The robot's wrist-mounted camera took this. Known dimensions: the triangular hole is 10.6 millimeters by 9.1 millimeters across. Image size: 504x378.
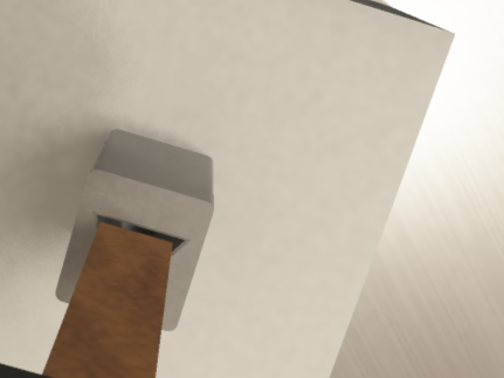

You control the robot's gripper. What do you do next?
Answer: It's lined up and straight, so push it straight in.
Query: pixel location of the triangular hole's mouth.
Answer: (133, 252)
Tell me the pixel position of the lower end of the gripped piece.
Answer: (130, 251)
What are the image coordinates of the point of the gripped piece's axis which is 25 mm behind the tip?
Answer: (106, 348)
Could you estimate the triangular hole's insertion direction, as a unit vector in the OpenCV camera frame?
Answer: [0.00, -0.24, 0.97]
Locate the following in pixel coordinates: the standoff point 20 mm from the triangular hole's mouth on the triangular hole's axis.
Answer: (116, 325)
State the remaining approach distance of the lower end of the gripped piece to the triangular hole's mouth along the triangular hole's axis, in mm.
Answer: 0.2 mm
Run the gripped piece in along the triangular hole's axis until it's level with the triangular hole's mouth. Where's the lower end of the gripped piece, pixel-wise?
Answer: (130, 251)
